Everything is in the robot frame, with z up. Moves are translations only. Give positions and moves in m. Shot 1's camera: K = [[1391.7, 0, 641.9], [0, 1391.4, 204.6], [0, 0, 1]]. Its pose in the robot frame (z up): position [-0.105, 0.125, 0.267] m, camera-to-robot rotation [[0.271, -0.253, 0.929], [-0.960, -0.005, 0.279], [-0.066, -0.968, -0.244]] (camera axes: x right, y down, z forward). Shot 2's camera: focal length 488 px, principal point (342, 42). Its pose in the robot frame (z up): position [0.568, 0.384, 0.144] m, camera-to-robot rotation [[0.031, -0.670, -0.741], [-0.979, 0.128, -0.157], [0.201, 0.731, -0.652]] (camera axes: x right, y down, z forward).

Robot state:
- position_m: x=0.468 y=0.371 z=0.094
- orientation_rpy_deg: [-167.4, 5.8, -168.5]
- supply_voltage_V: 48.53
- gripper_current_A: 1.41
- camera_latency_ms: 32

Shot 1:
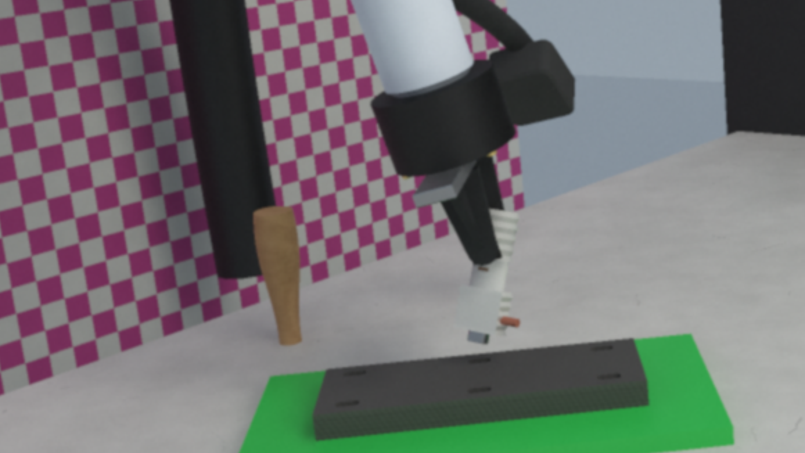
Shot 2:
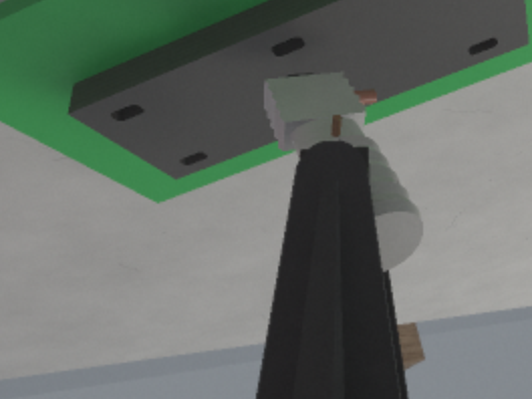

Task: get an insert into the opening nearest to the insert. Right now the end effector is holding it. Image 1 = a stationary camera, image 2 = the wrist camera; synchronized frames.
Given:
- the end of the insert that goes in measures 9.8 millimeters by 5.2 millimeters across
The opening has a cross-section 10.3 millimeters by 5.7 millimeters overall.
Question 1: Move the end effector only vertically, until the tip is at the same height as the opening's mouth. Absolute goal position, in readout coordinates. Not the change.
x=0.468 y=0.371 z=0.084
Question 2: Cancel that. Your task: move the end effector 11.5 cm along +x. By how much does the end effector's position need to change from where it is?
x=0.115 y=0.000 z=0.000
